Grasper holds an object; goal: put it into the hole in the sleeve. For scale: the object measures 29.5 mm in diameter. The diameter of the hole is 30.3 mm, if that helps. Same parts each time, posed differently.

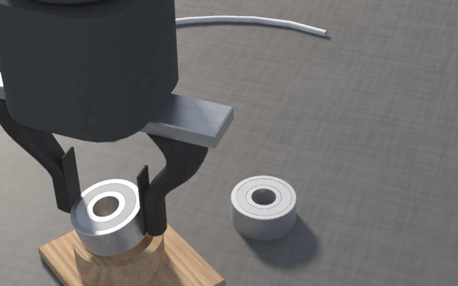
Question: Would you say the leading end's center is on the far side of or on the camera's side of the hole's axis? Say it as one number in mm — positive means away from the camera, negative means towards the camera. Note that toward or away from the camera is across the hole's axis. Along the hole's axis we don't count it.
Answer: -5.5
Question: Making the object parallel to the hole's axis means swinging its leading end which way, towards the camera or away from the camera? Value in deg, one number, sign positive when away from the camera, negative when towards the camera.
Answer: -2

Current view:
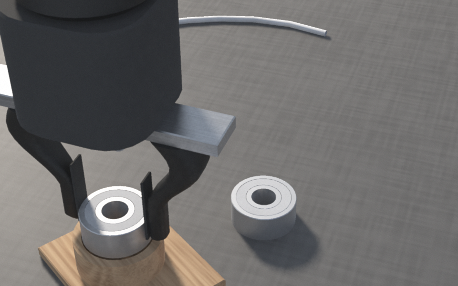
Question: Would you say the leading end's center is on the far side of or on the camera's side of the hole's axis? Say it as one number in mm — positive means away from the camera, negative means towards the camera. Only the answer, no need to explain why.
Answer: 0.0
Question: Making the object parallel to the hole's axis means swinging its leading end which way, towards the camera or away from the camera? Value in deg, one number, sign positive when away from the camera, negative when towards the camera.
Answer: 0

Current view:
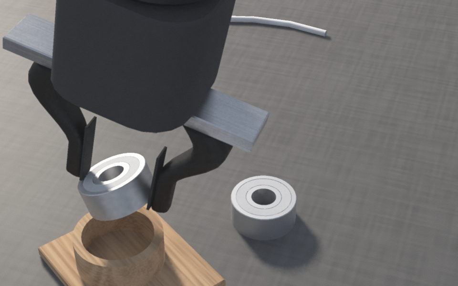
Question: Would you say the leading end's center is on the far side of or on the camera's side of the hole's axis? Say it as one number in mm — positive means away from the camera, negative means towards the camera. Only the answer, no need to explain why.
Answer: 5.9
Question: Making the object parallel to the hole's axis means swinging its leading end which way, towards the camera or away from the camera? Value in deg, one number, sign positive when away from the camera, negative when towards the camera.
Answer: 13

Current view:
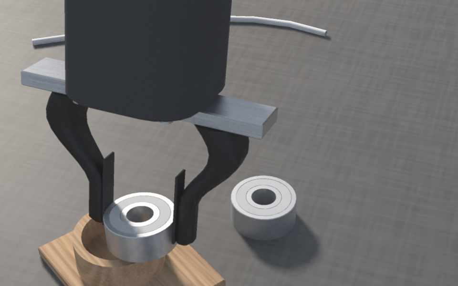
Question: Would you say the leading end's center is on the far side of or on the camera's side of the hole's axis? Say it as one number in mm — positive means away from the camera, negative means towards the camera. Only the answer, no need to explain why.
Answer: -6.2
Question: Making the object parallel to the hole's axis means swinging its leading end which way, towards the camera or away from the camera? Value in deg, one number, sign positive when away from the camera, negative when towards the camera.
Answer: 5

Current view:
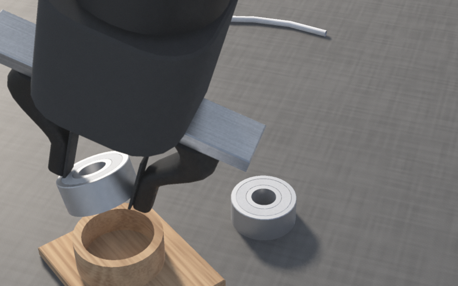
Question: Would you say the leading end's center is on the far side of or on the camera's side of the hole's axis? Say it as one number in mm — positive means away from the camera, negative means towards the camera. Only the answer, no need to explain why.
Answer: -6.5
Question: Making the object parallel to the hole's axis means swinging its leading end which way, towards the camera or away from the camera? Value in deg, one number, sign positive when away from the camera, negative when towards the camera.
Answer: 20

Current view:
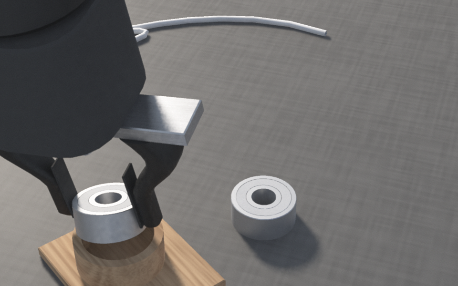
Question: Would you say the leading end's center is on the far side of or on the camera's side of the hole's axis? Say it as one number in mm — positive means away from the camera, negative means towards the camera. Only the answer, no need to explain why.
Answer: 0.7
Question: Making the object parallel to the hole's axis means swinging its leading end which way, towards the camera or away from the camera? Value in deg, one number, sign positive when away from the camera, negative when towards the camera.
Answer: 16

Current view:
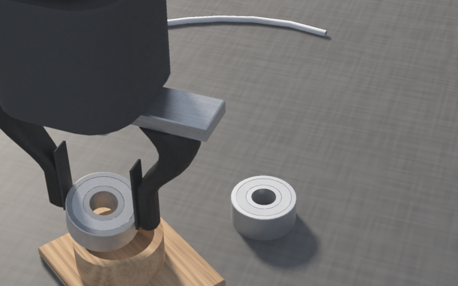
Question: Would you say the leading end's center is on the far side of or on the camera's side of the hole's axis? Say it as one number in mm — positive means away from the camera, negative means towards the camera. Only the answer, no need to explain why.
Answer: -2.1
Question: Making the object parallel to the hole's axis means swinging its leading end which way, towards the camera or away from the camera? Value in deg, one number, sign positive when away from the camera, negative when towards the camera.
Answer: -17

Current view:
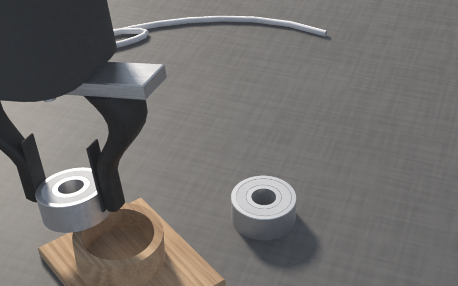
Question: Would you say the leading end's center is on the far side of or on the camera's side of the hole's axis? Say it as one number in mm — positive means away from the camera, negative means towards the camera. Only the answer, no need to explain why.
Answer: 12.5
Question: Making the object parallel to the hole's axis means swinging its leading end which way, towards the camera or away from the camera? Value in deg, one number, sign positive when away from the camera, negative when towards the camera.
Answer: 10
